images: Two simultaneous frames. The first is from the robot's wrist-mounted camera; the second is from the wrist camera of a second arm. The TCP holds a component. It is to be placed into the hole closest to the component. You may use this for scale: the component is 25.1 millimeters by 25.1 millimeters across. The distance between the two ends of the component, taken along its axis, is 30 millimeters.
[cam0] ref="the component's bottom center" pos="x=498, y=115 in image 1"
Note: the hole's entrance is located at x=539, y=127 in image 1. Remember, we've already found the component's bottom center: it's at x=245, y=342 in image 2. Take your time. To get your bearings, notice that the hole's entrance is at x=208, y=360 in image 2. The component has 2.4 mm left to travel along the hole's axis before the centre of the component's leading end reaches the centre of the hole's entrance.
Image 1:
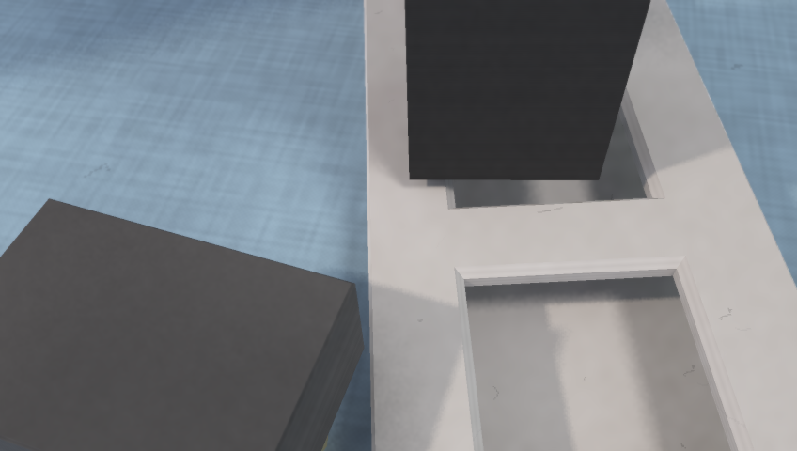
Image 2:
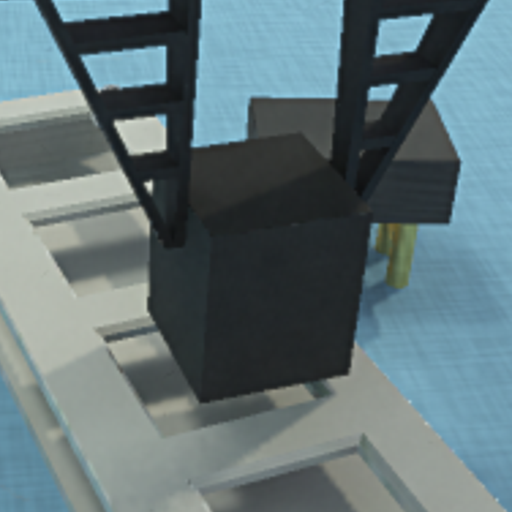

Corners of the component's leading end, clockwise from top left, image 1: x=412, y=59, x=575, y=58, x=598, y=180, x=409, y=180
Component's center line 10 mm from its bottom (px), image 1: x=504, y=60
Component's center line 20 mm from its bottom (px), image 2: x=254, y=239
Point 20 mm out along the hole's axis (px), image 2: x=215, y=258
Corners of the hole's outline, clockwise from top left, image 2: x=101, y=331, x=246, y=298, x=321, y=392, x=165, y=432
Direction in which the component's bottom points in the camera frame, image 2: [-0.02, 0.84, 0.54]
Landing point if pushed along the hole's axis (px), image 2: x=243, y=354
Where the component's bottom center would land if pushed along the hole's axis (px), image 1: x=496, y=127

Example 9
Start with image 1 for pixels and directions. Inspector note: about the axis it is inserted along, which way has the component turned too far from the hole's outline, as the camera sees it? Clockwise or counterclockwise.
clockwise

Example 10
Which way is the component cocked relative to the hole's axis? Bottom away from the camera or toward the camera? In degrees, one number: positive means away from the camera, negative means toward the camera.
0
